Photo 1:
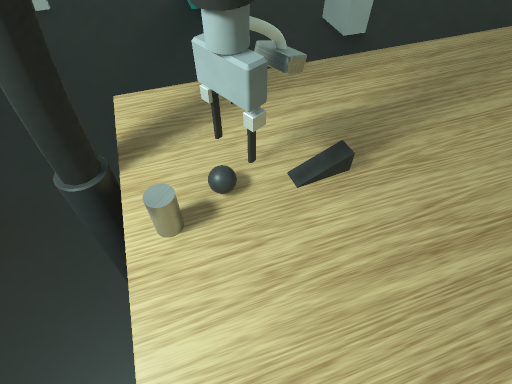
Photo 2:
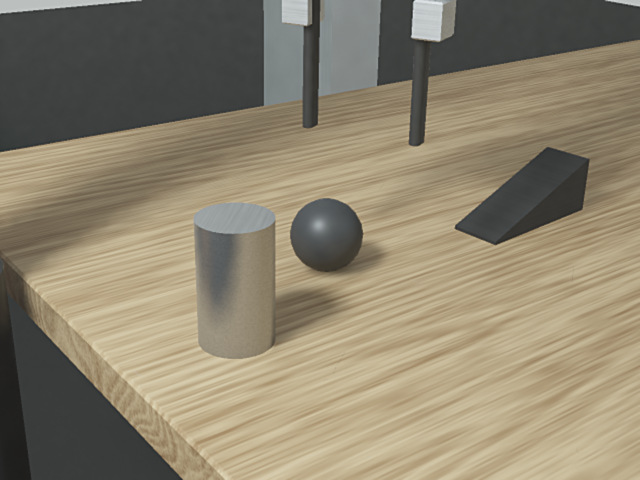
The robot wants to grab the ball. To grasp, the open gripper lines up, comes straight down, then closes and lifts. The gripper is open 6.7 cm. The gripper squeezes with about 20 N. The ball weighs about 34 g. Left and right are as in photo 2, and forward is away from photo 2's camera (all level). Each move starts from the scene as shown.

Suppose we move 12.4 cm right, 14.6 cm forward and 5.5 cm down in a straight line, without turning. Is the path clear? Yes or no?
No

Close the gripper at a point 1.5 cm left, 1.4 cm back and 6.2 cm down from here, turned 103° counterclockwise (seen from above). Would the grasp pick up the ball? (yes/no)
yes

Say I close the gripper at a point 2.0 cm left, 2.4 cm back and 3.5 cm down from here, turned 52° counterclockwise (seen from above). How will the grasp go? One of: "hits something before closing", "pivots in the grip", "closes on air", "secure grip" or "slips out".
closes on air

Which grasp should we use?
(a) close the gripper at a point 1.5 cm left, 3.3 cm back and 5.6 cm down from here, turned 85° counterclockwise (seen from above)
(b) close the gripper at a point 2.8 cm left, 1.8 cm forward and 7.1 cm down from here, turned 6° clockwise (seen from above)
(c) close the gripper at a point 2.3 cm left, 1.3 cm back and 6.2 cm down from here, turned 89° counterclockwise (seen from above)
(c)

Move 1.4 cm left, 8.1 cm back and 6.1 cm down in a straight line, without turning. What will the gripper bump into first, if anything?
Nothing
